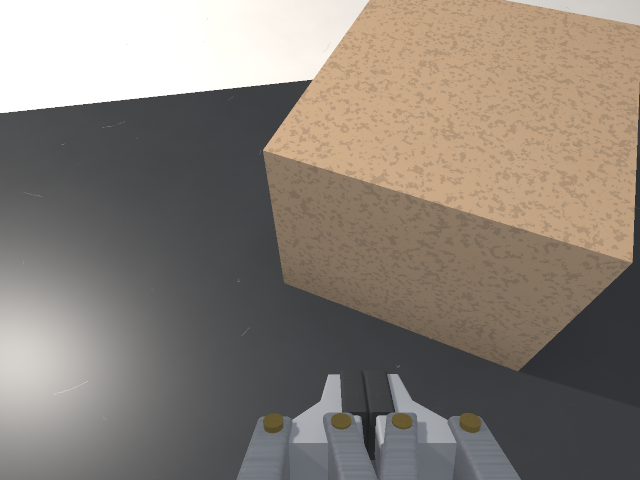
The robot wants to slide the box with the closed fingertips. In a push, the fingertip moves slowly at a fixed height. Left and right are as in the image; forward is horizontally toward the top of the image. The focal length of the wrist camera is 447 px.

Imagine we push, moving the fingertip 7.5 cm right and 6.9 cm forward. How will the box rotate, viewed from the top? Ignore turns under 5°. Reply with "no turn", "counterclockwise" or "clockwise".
counterclockwise
